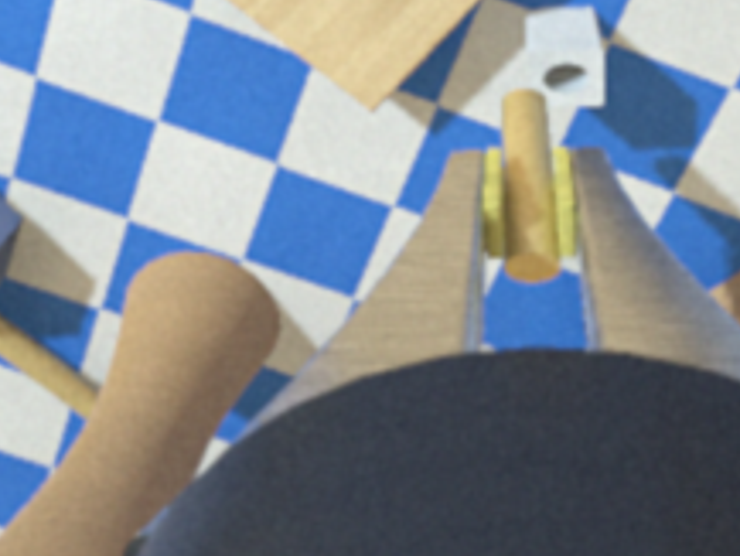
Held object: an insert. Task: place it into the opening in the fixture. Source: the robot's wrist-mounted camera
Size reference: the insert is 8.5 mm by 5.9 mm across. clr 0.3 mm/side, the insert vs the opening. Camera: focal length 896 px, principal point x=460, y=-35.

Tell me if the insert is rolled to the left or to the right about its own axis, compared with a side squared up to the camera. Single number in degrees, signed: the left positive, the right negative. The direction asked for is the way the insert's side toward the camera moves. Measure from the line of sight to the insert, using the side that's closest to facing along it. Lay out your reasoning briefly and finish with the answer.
Across its tip, its midline runs from x=502, y=101 to x=546, y=100
Square to the camera, that would run from x=502, y=102 to x=546, y=100
So it's rolled about 0°
Answer: 0
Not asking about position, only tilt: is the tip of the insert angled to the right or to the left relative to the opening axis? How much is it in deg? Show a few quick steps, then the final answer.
Tip at x=524, y=101
30 mm back along its center line: x=529, y=214
If it were straight, that would be at x=526, y=192
The difference has a component of 1.4 px to the right
At about 6.4 px/mm, that's 1.4 / 6.4 = 0.2 mm
Its back end leans asin(0.2 / 30) = 0° that way
Answer: 0°
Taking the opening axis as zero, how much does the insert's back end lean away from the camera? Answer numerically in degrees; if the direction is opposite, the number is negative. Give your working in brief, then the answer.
Tip at x=524, y=101
30 mm back along its center line: x=529, y=214
If it were straight, that would be at x=526, y=192
The difference has a component of 22.5 px further from the camera
At about 5.47 px/mm, that's 22.5 / 5.47 = 4.1 mm
Its back end leans asin(4.1 / 30) = 8° that way, so its tip points nearer to the camera
Answer: 8
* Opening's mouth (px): x=566, y=78
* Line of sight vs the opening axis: 27°
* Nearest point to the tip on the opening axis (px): x=568, y=100
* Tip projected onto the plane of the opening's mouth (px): x=523, y=79
